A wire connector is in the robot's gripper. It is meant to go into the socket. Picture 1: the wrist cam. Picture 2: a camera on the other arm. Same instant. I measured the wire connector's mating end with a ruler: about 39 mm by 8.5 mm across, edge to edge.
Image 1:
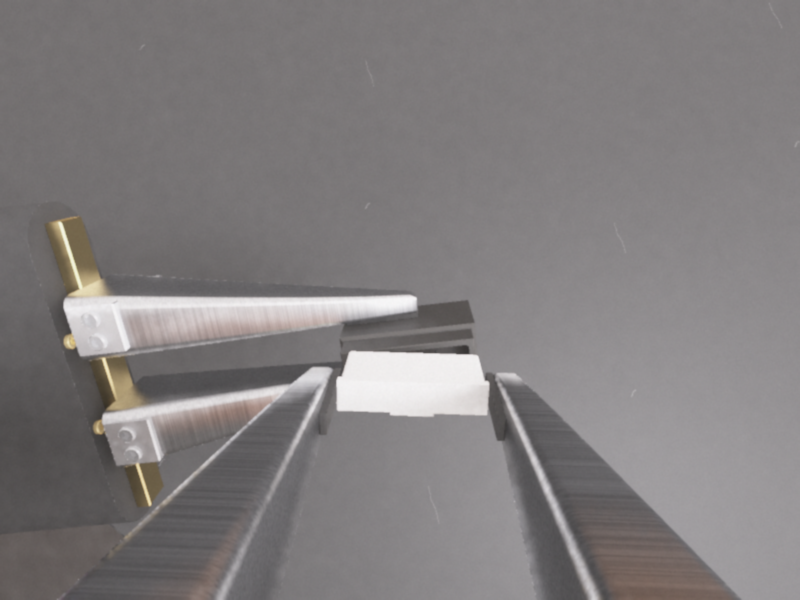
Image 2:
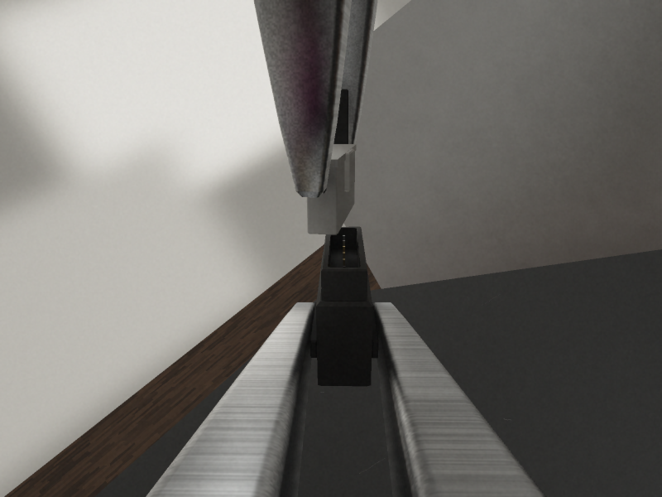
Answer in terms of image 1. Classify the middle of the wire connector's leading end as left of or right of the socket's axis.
Right
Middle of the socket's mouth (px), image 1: (408, 364)
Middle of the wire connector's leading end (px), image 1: (413, 365)
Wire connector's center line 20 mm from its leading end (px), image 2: (333, 152)
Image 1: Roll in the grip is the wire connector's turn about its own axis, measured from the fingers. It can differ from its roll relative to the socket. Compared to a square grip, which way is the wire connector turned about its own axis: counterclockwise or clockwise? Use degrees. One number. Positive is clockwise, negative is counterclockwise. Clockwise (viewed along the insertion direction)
0
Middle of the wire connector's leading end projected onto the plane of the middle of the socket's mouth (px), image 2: (334, 243)
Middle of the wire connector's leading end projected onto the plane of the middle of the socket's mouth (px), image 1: (413, 354)
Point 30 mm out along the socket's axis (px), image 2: (343, 148)
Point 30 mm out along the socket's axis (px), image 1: (406, 410)
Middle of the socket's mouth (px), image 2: (343, 244)
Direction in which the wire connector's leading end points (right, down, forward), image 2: [0.01, 0.95, 0.32]
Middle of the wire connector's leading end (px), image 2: (333, 216)
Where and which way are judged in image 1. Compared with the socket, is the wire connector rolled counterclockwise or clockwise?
Clockwise
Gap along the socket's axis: 0.0087 m
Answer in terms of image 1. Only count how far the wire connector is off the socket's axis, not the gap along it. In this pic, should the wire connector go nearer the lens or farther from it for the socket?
Farther
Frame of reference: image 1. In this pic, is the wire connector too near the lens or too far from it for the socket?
Too near
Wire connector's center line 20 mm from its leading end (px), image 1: (412, 396)
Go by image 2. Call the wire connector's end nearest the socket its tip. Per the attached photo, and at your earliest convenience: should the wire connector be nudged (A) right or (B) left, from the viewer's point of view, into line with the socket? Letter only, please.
A
